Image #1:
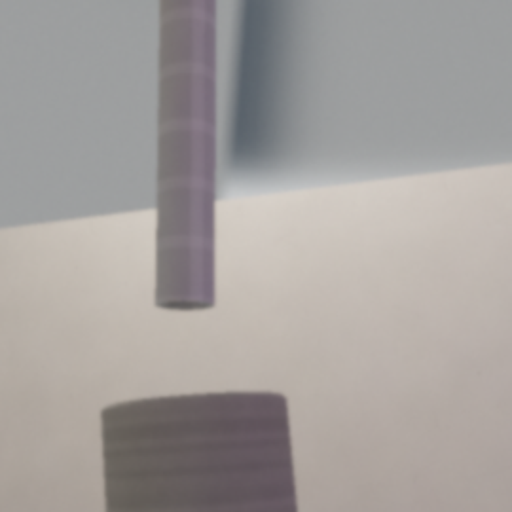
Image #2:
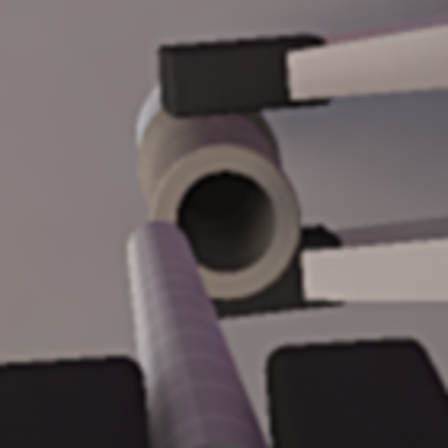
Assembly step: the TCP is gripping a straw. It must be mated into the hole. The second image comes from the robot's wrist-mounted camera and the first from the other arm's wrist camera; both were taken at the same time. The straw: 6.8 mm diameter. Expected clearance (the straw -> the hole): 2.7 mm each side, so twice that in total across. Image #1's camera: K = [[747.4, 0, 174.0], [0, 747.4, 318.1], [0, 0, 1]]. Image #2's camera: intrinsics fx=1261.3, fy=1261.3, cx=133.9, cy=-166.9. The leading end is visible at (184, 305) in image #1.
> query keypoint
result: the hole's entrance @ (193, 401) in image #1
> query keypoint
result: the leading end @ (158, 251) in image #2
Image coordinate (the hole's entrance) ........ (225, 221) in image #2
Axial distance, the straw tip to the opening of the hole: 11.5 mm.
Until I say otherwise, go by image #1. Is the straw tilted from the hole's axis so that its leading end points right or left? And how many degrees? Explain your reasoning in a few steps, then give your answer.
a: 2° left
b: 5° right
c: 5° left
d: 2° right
Leading end at (184, 305)
30 mm back along its center line: (187, 57)
If it were straight, that would be at (167, 62)
The difference has a component of 20.1 px right
At about 8.35 px/mm, that's 20.1 / 8.35 = 2.4 mm
Its tail end leans asin(2.4 / 30) = 5° that way, so its leading end points left
Answer: c
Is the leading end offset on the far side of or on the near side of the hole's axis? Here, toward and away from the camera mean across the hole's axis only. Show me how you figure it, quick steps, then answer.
Image #1: leading end at (184, 305), hole at (193, 401)
Image #2: leading end at (158, 251), hole at (225, 221)
Let g be the gap along the axis, d the offset away from image #1's camera, and s the offset to the right in image #1
s ≈ -0.2 mm
In image #1 it looks 10.8 mm out along the axis: 1.0 g - 0.08 d = 10.8
In image #2 it looks -8.2 mm across the axis (right is positive): -0.98 d + 0.22 s = -8.2
Solving: g = 11.5 mm, d = 8.3 mm
Answer: far side
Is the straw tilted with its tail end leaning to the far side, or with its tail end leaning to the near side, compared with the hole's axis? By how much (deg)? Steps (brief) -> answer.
Leading end at (184, 305)
30 mm back along its center line: (187, 57)
If it were straight, that would be at (167, 62)
The difference has a component of 4.5 px to the near side
At about 4.4 px/mm, that's 4.5 / 4.4 = 1.0 mm
Its tail end leans asin(1.0 / 30) = 2° that way, so its leading end points to the far side
Answer: near side, 2°
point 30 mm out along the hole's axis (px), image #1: (173, 120)
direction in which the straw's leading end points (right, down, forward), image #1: [-0.01, 0.99, -0.15]
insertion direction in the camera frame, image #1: [0.07, 0.98, -0.19]
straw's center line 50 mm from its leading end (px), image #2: (186, 366)
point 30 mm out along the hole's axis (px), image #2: (246, 292)
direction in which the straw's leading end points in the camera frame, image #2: [-0.02, 0.16, 0.99]
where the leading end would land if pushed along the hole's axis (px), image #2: (156, 227)
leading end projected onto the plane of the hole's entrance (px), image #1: (192, 407)
